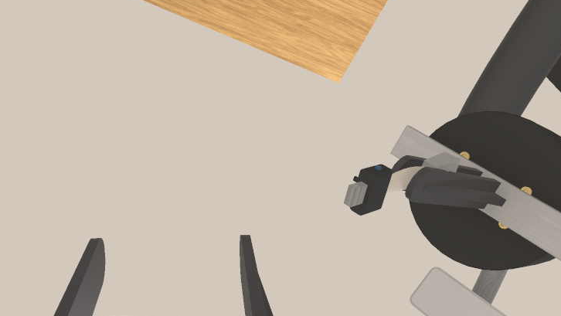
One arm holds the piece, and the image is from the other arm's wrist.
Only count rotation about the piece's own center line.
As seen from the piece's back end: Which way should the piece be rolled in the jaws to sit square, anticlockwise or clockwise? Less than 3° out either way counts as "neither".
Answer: Anticlockwise
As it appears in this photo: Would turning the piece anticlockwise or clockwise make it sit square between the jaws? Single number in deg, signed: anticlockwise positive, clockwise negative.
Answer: -6
